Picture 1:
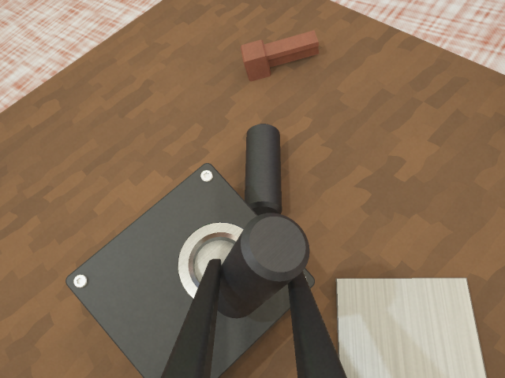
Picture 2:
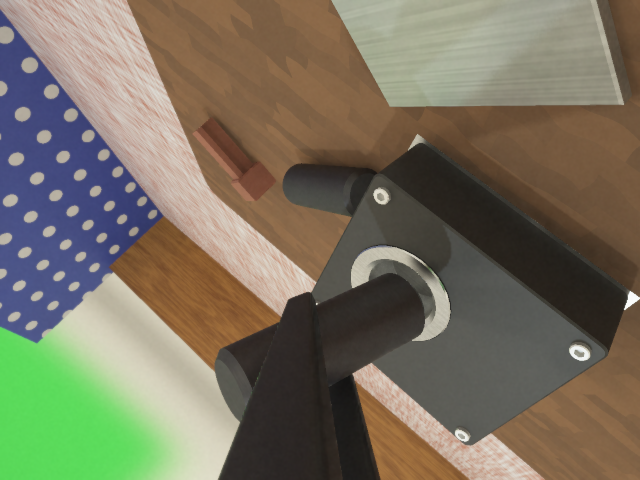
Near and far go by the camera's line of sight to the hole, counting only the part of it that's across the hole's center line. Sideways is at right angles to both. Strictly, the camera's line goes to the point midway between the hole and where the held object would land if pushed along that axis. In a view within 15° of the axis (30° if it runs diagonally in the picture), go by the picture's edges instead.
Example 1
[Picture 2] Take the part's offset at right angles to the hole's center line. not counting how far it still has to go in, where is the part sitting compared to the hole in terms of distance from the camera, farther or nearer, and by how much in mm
nearer, 13 mm
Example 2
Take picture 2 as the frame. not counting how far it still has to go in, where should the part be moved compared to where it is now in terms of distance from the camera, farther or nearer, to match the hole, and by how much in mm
farther, 13 mm
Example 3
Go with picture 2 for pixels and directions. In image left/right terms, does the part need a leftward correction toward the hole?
Yes
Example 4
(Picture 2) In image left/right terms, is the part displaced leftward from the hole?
No
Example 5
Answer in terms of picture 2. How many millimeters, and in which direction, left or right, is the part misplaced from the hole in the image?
3 mm, right
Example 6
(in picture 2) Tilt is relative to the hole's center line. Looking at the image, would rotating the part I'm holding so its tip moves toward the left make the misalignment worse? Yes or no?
No
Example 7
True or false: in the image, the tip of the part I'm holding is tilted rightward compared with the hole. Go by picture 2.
True
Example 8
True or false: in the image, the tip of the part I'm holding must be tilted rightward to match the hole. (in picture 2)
False
